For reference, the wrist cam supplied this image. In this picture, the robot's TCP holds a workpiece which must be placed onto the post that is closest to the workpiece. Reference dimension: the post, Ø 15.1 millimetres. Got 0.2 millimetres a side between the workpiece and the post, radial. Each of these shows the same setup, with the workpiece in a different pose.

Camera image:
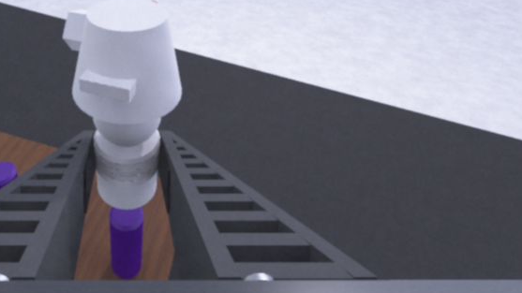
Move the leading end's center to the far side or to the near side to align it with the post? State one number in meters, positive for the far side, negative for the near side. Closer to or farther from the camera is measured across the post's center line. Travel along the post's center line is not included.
-0.002

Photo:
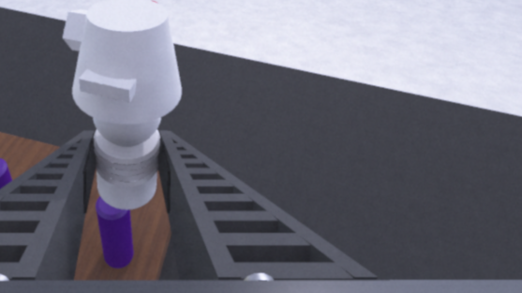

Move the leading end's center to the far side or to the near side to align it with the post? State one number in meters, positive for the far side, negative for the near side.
0.002

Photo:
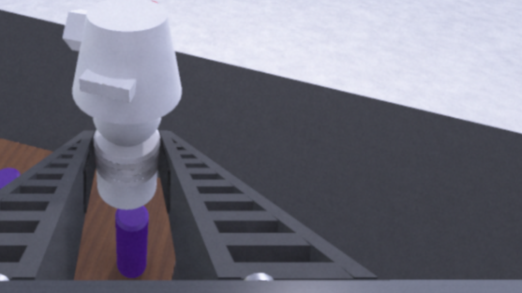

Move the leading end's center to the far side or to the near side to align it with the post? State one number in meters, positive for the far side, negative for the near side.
0.000

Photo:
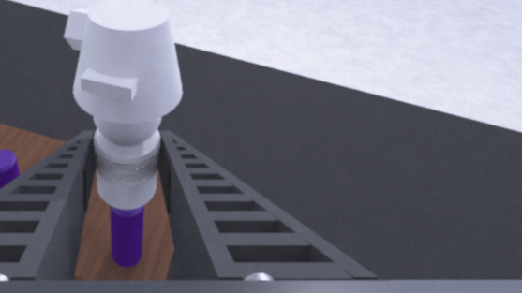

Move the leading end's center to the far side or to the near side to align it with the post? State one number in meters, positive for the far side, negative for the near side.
0.000

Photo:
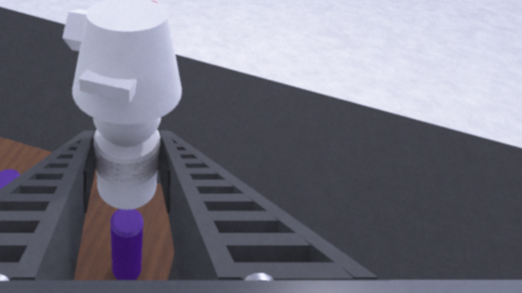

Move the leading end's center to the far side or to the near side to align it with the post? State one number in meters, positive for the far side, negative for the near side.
0.000

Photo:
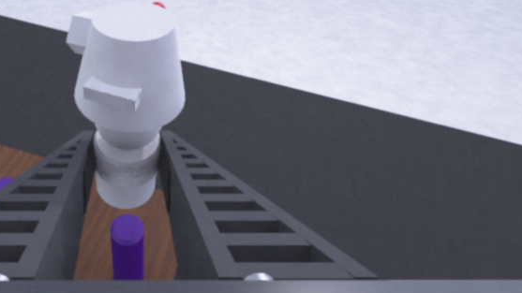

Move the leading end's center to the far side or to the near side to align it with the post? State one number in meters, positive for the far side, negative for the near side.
-0.005

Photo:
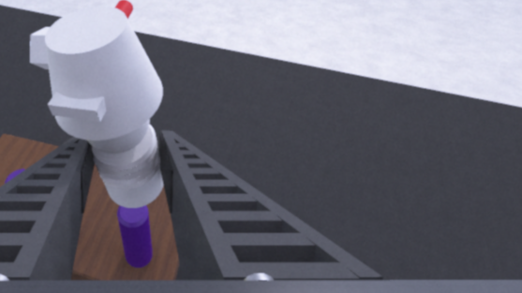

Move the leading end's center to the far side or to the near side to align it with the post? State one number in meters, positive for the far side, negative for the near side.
0.005
